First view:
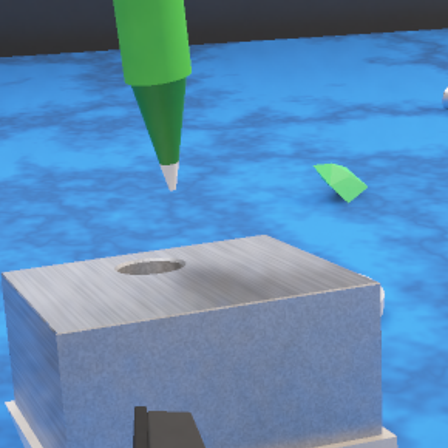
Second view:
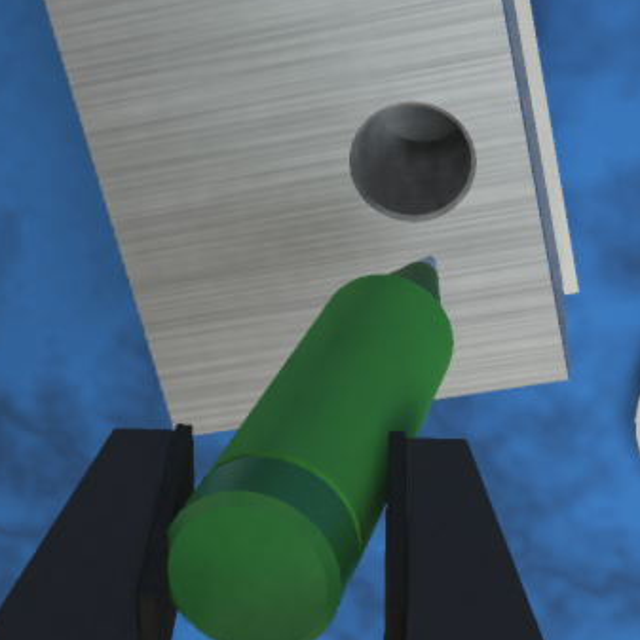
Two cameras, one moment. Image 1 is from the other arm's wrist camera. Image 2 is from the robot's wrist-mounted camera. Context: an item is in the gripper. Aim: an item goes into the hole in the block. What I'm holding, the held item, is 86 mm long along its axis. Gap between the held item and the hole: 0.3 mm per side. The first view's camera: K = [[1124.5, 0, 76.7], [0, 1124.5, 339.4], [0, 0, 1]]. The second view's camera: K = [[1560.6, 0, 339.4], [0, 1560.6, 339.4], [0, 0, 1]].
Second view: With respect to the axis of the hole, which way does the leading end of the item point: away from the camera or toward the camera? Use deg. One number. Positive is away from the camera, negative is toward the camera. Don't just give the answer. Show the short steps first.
Leading end at (430, 261)
50 mm back along its center line: (344, 410)
If it were straight, that would be at (411, 447)
The difference has a component of 25.0 px toward the camera
At about 8.05 px/mm, that's 25.0 / 8.05 = 3.1 mm
Its tail end leans asin(3.1 / 50) = 4° that way, so its leading end points away from the camera
Answer: 4

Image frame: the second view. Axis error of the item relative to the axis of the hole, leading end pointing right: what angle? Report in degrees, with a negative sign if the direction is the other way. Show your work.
Leading end at (430, 261)
50 mm back along its center line: (344, 410)
If it were straight, that would be at (411, 447)
The difference has a component of 70.7 px left
At about 9.29 px/mm, that's 70.7 / 9.29 = 7.6 mm
Its tail end leans asin(7.6 / 50) = 9° that way, so its leading end points right
Answer: 9

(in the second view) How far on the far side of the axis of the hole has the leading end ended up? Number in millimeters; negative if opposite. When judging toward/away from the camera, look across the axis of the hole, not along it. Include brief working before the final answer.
The second view: leading end at (430, 261), hole at (412, 162)
The first view: leading end at (172, 189), hole at (150, 266)
Let g be the gap along the axis, d the offset away from the second view's camera, and s the offset to the right in the second view
s ≈ 4.2 mm
In the second view it looks 12.9 mm out along the axis: 0.35 g + 0.94 d - 0.02 s = 12.9
In the first view it looks 18.9 mm out along the axis: 0.97 g + 0.23 s = 18.9
Solving: g = 18.5 mm, d = 6.9 mm
Answer: 6.9
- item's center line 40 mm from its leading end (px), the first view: (152, 30)
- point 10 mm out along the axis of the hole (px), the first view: (147, 227)
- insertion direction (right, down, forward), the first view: [0.09, 0.95, 0.29]
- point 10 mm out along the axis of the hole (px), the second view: (408, 187)
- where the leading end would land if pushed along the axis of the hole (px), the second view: (435, 211)
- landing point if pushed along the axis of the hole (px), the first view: (177, 260)

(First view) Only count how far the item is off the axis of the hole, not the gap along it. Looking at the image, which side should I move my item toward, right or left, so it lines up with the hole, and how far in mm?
Left, 7.0 mm

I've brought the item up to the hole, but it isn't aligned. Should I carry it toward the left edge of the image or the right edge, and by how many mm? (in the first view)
The left edge, 7.0 mm
